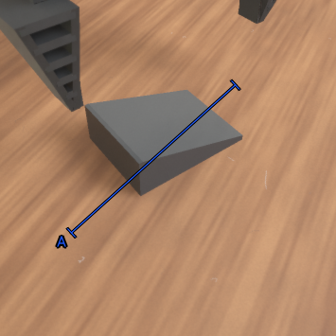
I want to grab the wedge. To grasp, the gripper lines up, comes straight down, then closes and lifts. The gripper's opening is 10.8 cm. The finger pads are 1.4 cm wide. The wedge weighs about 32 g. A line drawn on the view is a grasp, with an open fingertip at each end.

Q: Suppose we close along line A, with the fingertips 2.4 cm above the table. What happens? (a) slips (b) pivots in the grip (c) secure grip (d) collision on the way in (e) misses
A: e
